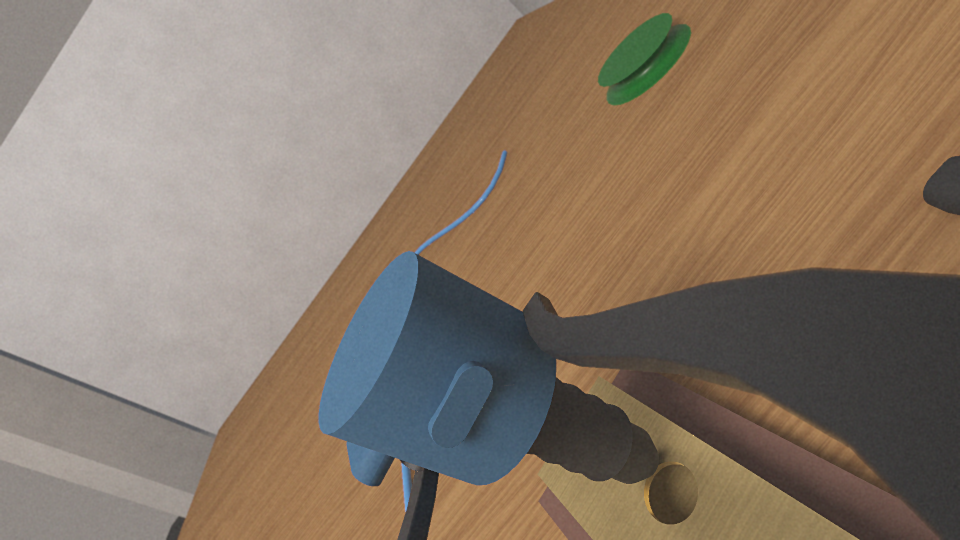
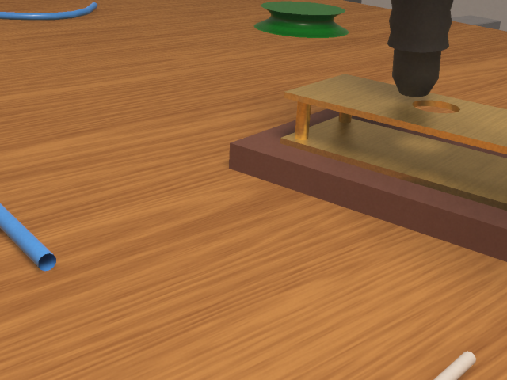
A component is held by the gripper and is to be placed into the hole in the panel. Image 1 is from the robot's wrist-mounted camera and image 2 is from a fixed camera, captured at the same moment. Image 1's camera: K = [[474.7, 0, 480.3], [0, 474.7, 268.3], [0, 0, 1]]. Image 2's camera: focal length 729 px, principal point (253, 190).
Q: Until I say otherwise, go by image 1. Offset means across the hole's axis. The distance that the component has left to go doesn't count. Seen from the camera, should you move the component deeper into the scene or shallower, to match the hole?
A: Shallower
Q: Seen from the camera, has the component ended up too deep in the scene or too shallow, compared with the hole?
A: Too deep
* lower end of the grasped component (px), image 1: (643, 460)
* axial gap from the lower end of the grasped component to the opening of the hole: 2.5 mm
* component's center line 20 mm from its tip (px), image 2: (418, 36)
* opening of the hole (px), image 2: (435, 106)
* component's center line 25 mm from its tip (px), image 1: (582, 432)
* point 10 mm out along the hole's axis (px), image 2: (440, 78)
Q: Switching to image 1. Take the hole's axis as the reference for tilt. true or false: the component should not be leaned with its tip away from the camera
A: false
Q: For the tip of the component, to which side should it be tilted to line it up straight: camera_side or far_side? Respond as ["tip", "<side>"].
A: ["tip", "far_side"]
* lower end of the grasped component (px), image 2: (413, 92)
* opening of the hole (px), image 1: (669, 491)
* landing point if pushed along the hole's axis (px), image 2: (412, 99)
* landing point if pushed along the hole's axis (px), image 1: (649, 463)
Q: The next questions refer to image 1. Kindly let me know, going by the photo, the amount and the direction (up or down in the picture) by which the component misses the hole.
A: Up, 4.0 mm
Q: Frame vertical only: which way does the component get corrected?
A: Toward the bottom
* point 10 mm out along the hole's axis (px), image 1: (647, 479)
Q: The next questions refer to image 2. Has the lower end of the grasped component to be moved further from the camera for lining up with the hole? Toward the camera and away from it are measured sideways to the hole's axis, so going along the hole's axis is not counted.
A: no
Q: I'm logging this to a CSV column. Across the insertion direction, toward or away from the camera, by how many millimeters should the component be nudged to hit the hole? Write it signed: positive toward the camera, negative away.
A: 6.5
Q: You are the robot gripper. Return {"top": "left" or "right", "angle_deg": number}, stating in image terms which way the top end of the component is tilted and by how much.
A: {"top": "left", "angle_deg": 3}
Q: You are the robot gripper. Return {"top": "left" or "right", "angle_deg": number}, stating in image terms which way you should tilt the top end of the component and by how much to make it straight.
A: {"top": "right", "angle_deg": 3}
